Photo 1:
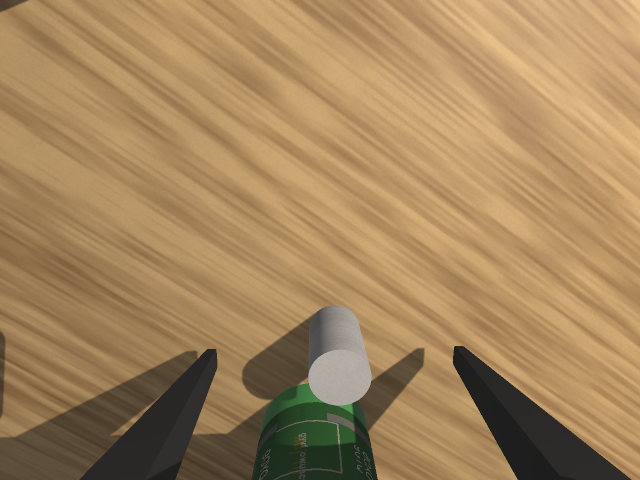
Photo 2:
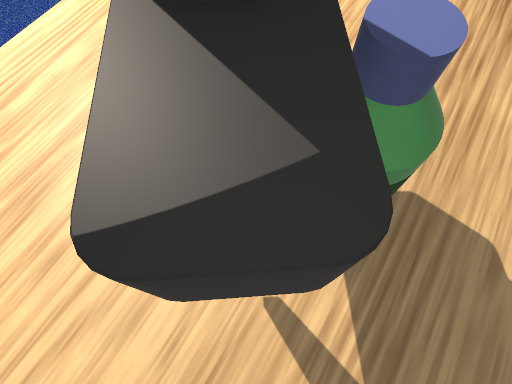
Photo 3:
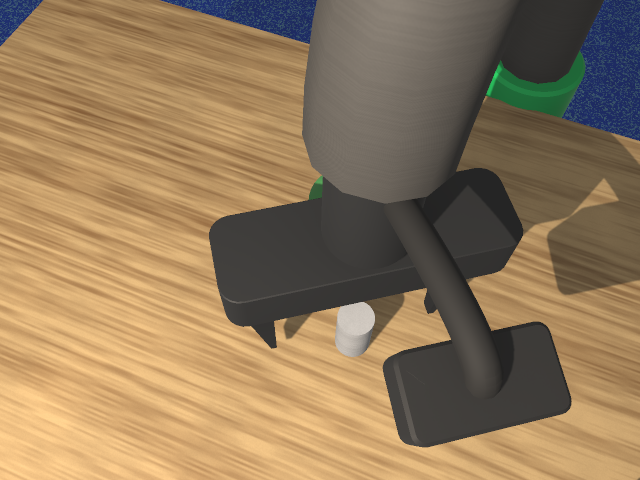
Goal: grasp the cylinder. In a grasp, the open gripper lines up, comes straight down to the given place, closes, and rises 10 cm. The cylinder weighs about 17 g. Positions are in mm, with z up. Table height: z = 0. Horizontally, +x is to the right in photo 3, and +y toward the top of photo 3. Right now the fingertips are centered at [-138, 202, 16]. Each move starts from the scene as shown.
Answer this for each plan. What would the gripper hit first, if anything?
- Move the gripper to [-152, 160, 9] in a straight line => Nothing
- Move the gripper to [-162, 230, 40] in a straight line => The bottle
